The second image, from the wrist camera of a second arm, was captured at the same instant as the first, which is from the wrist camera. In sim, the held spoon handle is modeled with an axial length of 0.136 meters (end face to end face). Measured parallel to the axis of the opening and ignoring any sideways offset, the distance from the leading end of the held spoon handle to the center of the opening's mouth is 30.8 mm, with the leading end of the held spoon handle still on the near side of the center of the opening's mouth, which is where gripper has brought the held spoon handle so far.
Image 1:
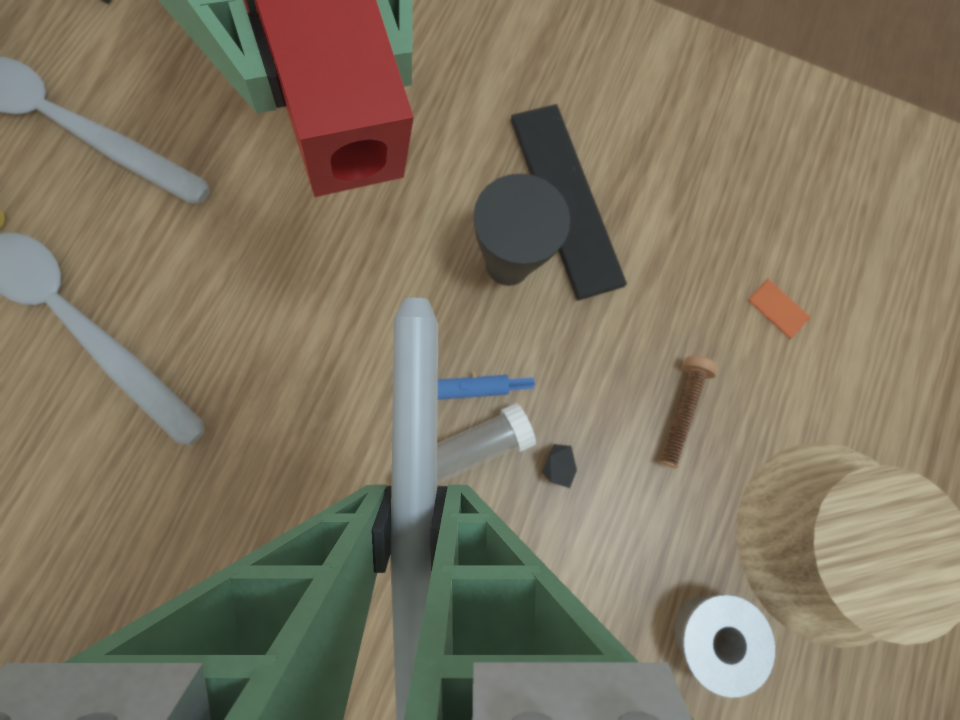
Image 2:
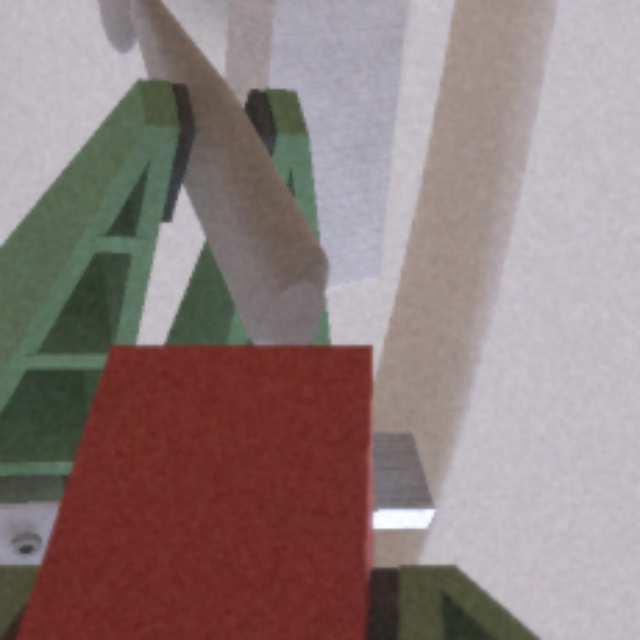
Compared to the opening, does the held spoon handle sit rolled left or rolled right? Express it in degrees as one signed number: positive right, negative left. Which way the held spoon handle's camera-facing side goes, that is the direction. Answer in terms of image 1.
-12

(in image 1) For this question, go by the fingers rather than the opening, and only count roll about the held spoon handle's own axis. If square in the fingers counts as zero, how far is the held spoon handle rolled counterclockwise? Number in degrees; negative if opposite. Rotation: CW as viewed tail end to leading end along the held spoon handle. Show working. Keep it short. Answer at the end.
Across its leading end, its midline runs from (404, 301) to (429, 301)
Square in the fingers, that would run from (404, 301) to (429, 301)
So it's rolled about 0°
Answer: 0

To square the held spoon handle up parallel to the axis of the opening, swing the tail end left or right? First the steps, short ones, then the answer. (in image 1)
Leading end at (416, 301)
50 mm back along its center line: (413, 565)
If it were straight, that would be at (495, 548)
The difference has a component of 82.3 px left
At about 5.32 px/mm, that's 82.3 / 5.32 = 15.5 mm
Its tail end leans asin(15.5 / 50) = 18° that way, so its leading end points right
Answer: right

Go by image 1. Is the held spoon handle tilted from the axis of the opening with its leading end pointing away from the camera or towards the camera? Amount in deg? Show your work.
If it were straight, the held spoon handle would be seen about 81° from end-on
It's seen about 80° from end-on
Its tail end leans 81 - 80 = 1° towards the camera, so its leading end points away from the camera
Answer: away, 1°

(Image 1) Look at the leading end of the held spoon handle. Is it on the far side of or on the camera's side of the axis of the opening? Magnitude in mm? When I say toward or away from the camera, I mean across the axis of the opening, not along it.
camera's side, 2.7 mm

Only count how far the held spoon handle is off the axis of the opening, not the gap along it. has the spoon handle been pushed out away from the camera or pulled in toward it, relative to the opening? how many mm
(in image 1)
pulled in toward the camera, 2.7 mm
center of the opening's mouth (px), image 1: (359, 161)
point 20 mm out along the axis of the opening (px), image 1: (389, 255)
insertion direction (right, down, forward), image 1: [-0.30, -0.95, 0.02]
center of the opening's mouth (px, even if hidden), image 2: (249, 479)
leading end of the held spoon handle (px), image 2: (297, 317)
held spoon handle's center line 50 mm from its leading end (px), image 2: (200, 121)
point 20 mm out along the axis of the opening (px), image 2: (268, 349)
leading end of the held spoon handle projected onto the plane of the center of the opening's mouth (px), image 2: (275, 508)
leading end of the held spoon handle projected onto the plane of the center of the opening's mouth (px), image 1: (369, 152)
